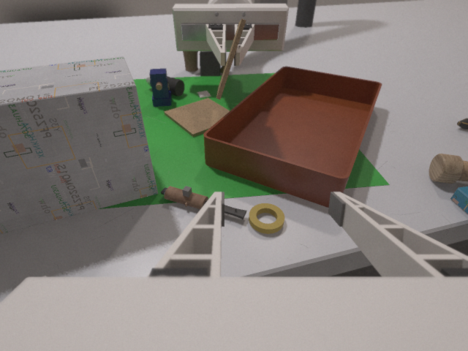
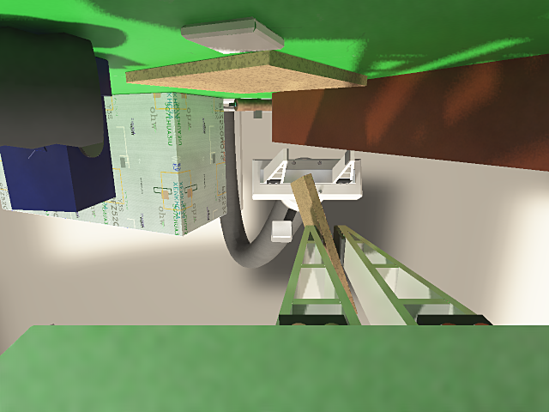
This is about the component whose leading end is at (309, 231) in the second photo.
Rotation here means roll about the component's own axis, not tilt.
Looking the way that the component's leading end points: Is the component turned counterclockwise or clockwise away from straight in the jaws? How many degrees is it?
counterclockwise, 18.7°
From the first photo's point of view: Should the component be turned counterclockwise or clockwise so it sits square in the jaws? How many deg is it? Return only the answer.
counterclockwise, 18.7°
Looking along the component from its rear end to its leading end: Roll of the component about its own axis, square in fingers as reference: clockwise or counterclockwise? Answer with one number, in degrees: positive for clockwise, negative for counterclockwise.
-18.7
